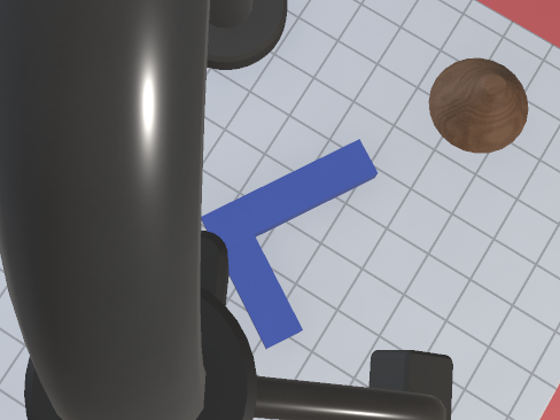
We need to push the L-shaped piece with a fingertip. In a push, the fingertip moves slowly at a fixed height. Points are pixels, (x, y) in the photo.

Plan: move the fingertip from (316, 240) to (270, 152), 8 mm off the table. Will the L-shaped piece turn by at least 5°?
Yes
